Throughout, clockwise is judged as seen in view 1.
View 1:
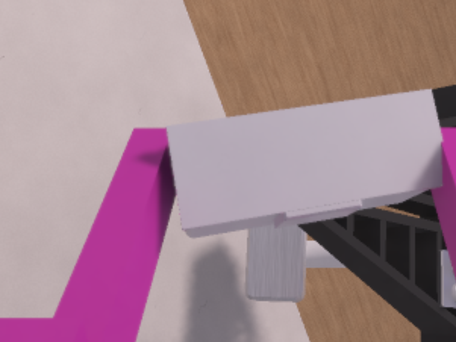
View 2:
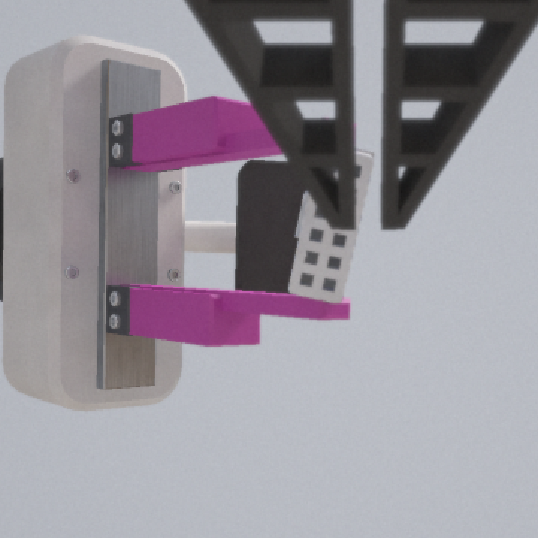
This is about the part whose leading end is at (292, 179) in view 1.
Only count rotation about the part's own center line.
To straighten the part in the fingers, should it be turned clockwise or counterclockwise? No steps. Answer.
clockwise
